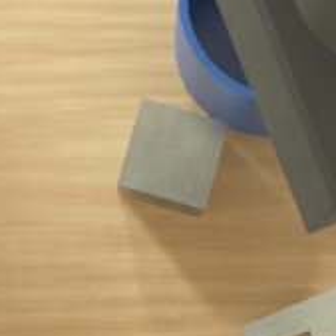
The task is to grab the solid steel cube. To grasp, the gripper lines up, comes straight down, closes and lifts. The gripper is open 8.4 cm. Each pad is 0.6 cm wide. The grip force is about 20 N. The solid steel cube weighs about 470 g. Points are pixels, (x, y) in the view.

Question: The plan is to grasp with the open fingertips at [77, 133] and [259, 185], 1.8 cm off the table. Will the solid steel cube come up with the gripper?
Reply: Yes
